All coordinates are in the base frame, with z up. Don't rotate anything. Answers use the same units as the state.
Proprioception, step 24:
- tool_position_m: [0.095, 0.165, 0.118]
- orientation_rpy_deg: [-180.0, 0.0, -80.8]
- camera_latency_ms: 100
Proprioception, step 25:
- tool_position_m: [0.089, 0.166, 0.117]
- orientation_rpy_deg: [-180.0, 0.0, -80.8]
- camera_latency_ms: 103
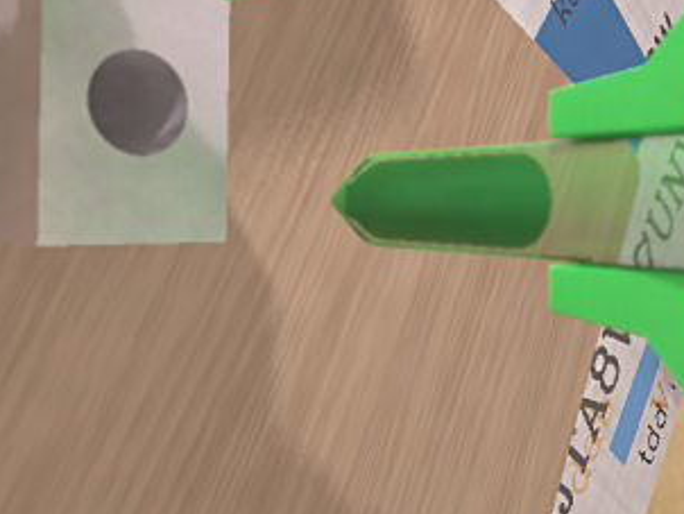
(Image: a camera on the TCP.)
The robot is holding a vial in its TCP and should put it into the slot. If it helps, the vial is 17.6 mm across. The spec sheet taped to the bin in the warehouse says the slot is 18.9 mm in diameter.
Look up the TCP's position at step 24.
[0.095, 0.165, 0.118]
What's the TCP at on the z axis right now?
0.117
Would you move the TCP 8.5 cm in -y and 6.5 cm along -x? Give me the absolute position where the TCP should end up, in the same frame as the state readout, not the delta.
[0.024, 0.081, 0.117]
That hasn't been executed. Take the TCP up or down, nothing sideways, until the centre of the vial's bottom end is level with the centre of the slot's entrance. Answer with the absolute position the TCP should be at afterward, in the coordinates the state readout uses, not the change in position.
[0.089, 0.166, 0.106]
